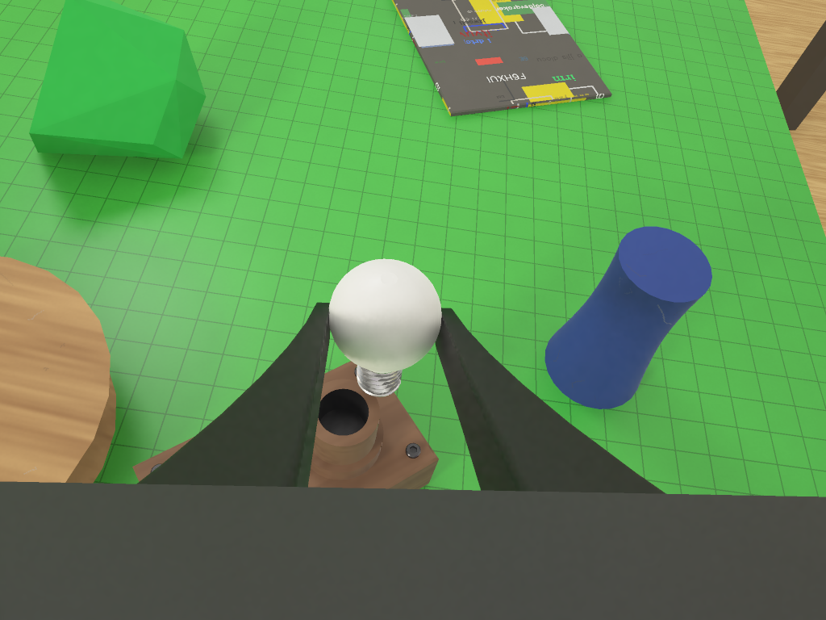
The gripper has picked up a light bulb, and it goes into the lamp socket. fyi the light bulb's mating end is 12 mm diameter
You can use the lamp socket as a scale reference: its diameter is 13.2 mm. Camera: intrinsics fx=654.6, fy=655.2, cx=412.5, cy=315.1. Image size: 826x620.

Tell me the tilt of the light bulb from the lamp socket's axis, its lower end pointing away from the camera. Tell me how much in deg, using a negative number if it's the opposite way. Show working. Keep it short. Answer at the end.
If it were straight, the light bulb would be seen about 28° from end-on
It's seen about 32° from end-on
Its rear end leans 32 - 28 = 4° further from the camera, so its lower end points nearer to the camera
So: -4

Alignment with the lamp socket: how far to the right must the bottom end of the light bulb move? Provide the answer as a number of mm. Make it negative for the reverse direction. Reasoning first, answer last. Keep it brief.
Lower end at (378, 378), lamp socket at (343, 411)
Gap along the axis ≈ 2.8 mm
Pushed straight in, it lands at (377, 383)
Its miss has a component of 30.9 px to the right
Scale that way ≈ 3.82 px/mm
Offset = 30.9 / 3.82 = 8.1 mm
So: -8.1

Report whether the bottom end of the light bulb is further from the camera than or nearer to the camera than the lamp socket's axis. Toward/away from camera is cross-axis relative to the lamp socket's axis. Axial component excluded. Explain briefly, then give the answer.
Lower end at (378, 378), lamp socket at (343, 411)
Gap along the axis ≈ 2.8 mm
Pushed straight in, it lands at (377, 383)
Its miss has a component of 32.0 px further from the camera
Scale that way ≈ 3.45 px/mm
Offset = 32.0 / 3.45 = 9.3 mm
So: further

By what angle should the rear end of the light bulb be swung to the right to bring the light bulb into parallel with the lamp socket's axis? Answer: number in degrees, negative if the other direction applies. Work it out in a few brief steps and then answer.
Lower end at (378, 378)
30 mm back along its center line: (386, 308)
If it were straight, that would be at (389, 316)
The difference has a component of 4.0 px to the left
At about 4.42 px/mm, that's 4.0 / 4.42 = 0.9 mm
Its rear end leans asin(0.9 / 30) = 2° that way, so its lower end points to the right
So: +2

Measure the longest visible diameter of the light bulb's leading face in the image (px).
44 px

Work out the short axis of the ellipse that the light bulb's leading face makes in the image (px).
37 px

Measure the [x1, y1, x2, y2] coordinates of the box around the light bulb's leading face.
[356, 360, 400, 397]

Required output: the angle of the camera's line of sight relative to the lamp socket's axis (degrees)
25°

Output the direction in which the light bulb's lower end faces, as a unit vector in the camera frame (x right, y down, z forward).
[-0.10, 0.61, 0.79]
